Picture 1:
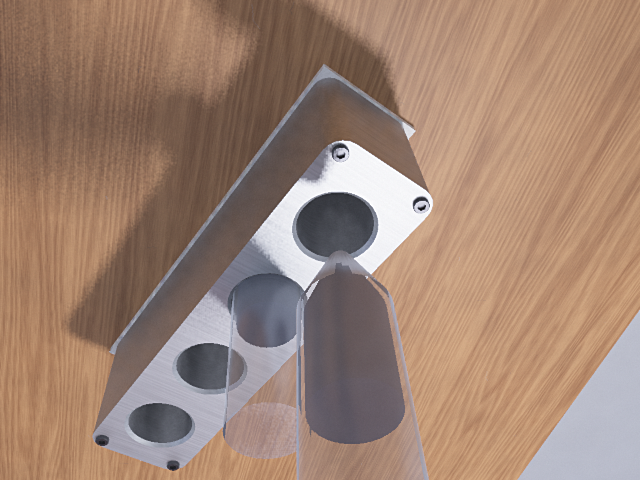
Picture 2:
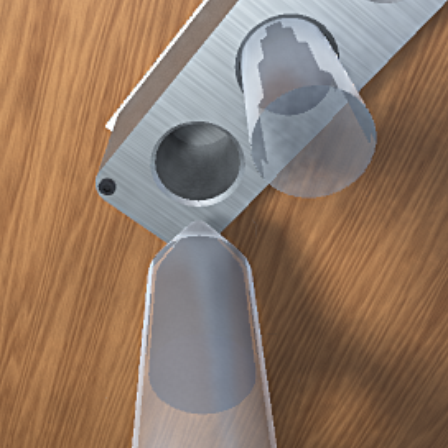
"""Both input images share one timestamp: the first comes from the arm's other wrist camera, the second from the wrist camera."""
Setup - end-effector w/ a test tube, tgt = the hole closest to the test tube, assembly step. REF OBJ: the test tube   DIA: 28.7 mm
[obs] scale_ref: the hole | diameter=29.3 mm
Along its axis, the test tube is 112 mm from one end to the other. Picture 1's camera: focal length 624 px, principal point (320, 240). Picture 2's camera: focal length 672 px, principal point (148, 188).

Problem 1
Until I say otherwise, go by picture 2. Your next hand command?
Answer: Shift the test tube 1 mm to the left and 8 mm nearer to the camera. Then guide it straight in.
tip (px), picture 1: (339, 259)
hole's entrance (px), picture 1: (335, 228)
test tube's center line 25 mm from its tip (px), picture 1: (345, 310)
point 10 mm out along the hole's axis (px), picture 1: (337, 244)
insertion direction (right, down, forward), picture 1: [-0.07, -0.58, 0.81]
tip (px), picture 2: (198, 230)
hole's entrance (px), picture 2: (197, 165)
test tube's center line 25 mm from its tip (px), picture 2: (199, 278)
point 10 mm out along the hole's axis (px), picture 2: (196, 178)
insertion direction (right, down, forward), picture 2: [0.08, -0.46, 0.88]
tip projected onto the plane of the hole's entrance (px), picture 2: (200, 186)
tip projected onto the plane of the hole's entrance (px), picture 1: (332, 210)
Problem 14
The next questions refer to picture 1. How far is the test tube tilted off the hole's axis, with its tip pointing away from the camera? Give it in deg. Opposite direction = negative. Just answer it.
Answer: 1.0
